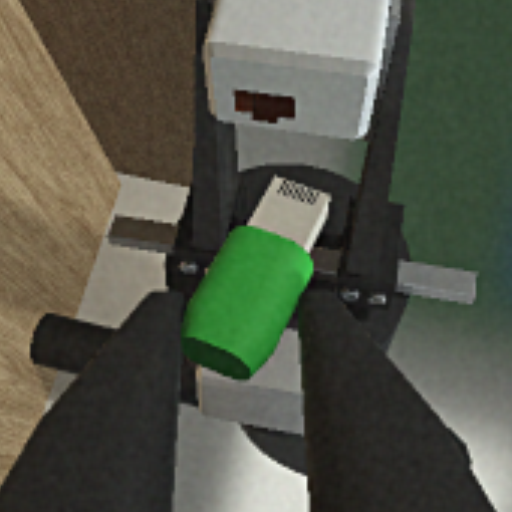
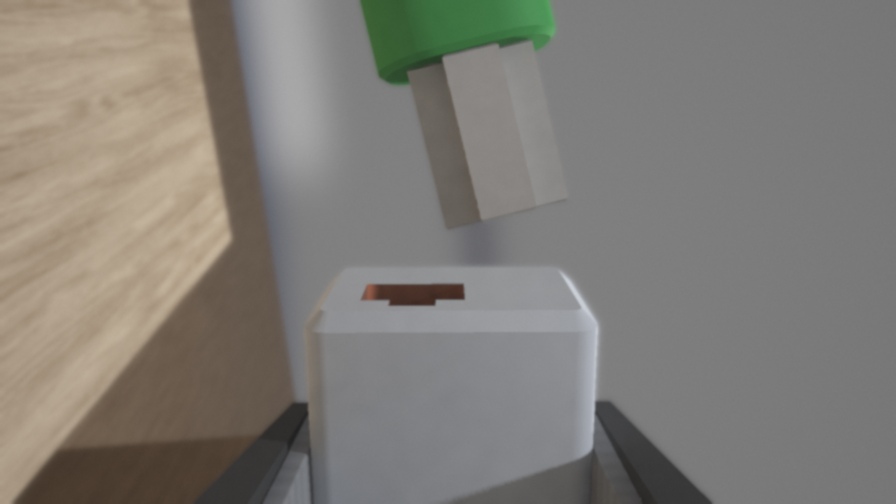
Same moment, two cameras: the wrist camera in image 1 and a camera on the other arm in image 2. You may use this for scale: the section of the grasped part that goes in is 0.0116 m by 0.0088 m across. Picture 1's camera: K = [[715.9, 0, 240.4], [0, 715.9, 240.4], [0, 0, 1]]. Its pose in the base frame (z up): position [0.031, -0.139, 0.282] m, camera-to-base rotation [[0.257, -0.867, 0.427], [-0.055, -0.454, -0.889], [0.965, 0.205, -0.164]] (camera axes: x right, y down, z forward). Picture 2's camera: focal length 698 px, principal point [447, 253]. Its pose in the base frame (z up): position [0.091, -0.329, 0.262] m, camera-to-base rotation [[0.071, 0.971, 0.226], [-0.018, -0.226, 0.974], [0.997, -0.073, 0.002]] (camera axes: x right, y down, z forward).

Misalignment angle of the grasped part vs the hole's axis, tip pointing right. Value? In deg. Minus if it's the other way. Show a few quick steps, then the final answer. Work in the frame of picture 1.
Tip at [301, 195]
30 mm back along its center line: [238, 314]
If it were straight, that would be at [275, 336]
The difference has a component of 41.3 px left
At about 5.58 px/mm, that's 41.3 / 5.58 = 7.4 mm
Its rear end leans asin(7.4 / 30) = 14° that way, so its tip points right
So: 14

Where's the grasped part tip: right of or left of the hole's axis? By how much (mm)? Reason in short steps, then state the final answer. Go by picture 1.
Tip at [301, 195], hole at [264, 104]
Gap along the axis ≈ 11.3 mm
Pushed straight in, it lands at [310, 149]
Its miss has a component of 53.5 px right
Scale that way ≈ 5.01 px/mm
Offset = 53.5 / 5.01 = 10.7 mm
So: right, 10.7 mm

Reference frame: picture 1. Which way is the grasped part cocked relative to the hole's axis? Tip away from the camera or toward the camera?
away

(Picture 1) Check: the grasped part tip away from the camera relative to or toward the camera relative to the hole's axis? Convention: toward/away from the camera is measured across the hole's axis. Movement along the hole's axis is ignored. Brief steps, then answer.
Picture 1: tip at [301, 195], hole at [264, 104]
Picture 2: tip at [504, 215], hole at [414, 291]
Let g be the gap along the axis, d the offset away from picture 1's camera, and s the offset to the right in picture 1
s ≈ 10.7 mm
In picture 1 it looks 15.8 mm out along the axis: 0.8 g + 0.6 d - 0.03 s = 15.8
In picture 2 it looks 7.2 mm out along the axis: 0.96 g - 0.28 d - 0.04 s = 7.2
Solving: g = 11.4 mm, d = 11.7 mm
So: away

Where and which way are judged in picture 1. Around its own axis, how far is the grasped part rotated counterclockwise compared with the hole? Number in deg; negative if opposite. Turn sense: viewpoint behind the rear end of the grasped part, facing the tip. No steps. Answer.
1

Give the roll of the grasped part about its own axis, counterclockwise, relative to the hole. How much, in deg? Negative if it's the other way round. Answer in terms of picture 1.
1

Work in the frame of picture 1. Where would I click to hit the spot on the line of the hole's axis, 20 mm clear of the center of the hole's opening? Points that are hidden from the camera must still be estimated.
[244, 192]

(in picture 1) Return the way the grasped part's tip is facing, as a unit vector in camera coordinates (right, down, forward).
[0.42, -0.74, 0.53]

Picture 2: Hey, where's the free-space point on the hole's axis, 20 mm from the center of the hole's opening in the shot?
[411, 118]

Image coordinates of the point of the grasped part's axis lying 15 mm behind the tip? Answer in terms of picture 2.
[467, 61]

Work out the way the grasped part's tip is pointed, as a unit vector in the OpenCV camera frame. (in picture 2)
[0.24, 0.97, 0.07]

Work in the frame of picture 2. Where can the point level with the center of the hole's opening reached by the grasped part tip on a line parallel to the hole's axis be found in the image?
[503, 326]

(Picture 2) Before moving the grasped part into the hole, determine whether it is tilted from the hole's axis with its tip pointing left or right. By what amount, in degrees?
right, 14 degrees
